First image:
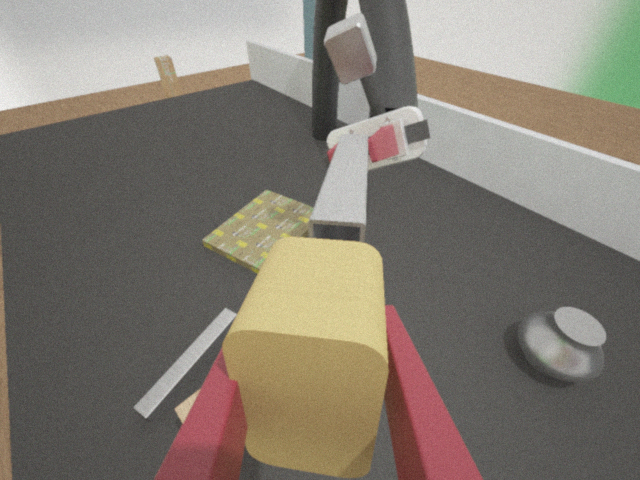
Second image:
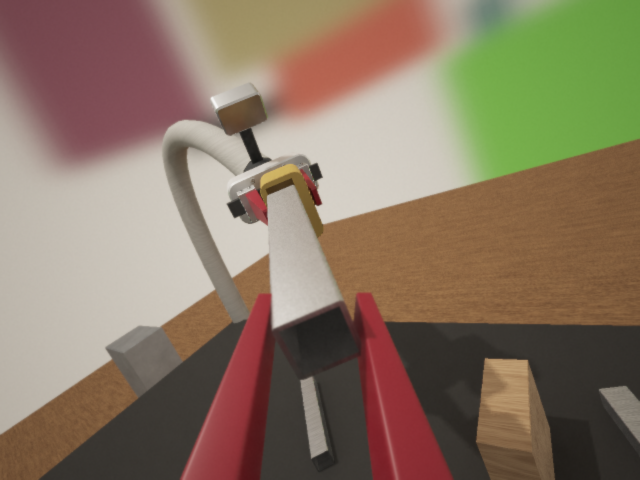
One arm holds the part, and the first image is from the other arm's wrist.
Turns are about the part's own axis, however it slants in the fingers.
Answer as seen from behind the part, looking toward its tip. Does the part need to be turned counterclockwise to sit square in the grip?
no
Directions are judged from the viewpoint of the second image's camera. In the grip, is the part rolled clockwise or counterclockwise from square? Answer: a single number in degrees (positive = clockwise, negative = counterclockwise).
-20.7
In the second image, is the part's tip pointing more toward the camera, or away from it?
away
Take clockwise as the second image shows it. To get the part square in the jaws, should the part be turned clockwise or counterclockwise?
clockwise
